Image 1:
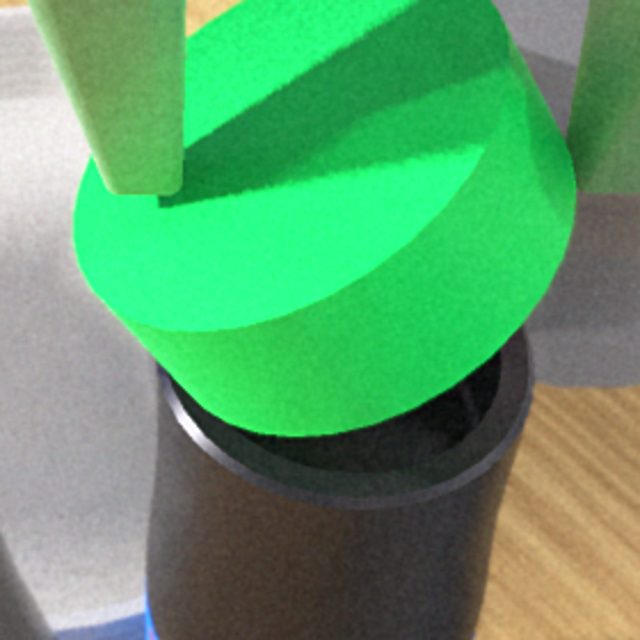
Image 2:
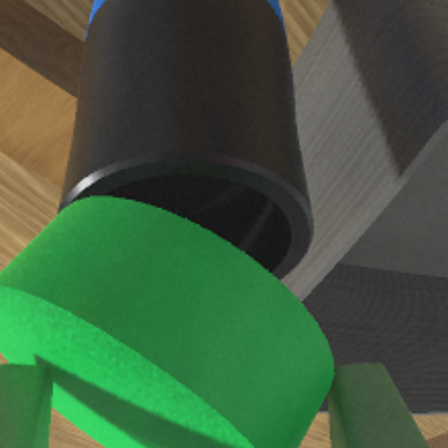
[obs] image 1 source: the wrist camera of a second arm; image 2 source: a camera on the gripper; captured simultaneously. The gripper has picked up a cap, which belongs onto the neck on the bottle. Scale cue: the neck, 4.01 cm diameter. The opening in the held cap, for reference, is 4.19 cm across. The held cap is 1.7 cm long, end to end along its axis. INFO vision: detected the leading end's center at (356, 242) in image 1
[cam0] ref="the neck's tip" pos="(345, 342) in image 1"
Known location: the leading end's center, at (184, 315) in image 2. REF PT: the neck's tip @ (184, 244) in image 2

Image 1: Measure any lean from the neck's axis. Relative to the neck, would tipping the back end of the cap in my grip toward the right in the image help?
Yes
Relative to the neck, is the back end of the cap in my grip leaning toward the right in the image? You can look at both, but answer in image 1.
No
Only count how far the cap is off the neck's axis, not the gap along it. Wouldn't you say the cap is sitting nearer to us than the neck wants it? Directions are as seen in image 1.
No
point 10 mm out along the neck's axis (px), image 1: (354, 278)
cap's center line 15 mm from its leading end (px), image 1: (287, 144)
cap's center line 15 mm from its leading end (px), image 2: (123, 397)
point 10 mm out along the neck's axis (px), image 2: (184, 299)
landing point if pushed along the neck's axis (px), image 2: (184, 239)
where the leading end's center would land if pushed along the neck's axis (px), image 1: (343, 331)
